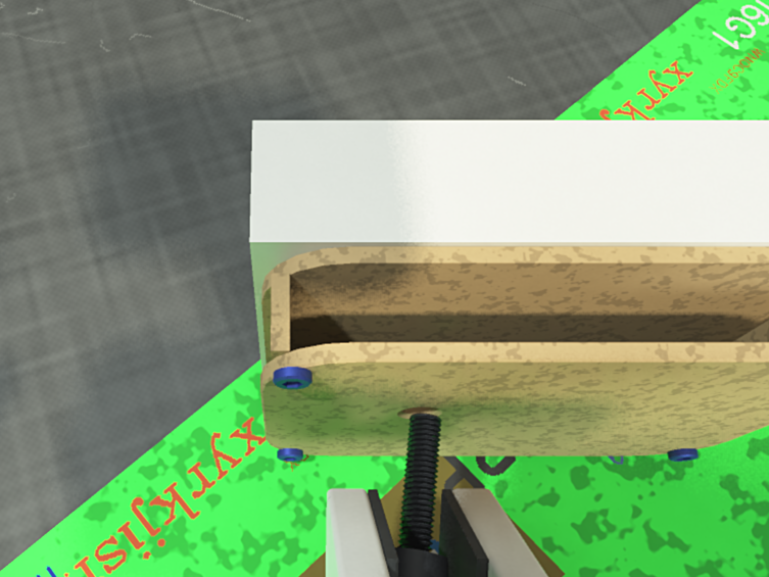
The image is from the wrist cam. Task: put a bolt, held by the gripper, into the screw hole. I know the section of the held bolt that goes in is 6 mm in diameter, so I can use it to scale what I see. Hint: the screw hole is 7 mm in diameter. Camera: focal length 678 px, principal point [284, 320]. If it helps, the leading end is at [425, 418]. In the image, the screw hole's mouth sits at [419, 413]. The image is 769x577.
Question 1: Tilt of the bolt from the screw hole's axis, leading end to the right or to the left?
right
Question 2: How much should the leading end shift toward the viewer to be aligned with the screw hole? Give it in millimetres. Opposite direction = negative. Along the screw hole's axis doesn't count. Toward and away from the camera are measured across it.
-4
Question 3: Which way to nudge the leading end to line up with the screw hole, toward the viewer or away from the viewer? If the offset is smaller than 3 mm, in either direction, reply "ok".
away
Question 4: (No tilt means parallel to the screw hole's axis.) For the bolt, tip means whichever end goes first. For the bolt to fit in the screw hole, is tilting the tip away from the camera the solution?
No
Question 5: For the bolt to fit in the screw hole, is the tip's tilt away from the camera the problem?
Yes
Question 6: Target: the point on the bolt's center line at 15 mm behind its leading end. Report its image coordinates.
[418, 499]
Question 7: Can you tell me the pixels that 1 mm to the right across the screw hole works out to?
5.3
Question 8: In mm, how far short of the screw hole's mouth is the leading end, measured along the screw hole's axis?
2 mm
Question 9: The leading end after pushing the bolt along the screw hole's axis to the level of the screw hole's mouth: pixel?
[424, 407]
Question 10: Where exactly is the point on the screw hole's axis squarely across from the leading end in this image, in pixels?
[420, 423]
